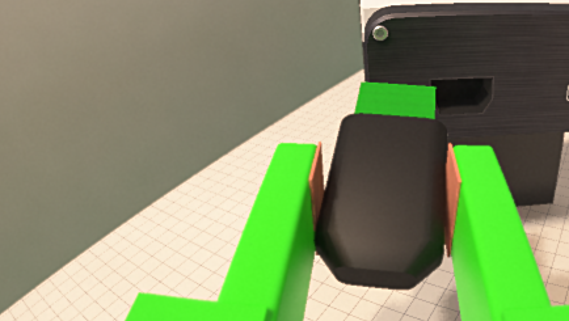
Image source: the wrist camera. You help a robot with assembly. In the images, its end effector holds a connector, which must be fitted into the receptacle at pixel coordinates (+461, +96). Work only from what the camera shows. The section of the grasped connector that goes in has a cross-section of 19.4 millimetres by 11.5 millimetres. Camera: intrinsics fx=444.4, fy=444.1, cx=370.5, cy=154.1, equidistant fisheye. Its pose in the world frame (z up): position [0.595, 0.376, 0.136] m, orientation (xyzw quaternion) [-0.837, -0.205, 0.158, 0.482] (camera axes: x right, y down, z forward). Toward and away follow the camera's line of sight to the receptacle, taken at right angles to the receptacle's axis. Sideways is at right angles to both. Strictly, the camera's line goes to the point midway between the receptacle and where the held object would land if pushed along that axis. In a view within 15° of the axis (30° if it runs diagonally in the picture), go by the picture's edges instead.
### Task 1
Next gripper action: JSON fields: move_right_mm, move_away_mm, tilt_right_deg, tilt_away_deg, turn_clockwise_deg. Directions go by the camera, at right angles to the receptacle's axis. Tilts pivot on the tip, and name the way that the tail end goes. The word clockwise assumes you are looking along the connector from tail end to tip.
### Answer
{"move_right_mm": 18.1, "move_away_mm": 14.7, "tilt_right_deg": 14, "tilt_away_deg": -16, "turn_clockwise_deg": -4}
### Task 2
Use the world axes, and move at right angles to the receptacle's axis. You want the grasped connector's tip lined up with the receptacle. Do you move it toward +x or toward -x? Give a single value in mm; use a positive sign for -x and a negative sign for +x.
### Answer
-19
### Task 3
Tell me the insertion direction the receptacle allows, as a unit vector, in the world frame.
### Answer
[-0.50, 0.87, 0.00]
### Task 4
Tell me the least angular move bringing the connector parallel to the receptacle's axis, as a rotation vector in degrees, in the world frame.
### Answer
[-17, -10, 9]
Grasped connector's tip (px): x=397, y=100
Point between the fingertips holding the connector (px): x=384, y=180
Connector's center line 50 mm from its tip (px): x=376, y=271
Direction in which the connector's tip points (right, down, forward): [0.12, -0.75, 0.65]
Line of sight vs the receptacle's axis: 24°
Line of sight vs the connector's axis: 42°
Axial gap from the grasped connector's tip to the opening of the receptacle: 22 mm
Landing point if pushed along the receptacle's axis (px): x=393, y=74
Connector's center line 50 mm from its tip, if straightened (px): x=414, y=212
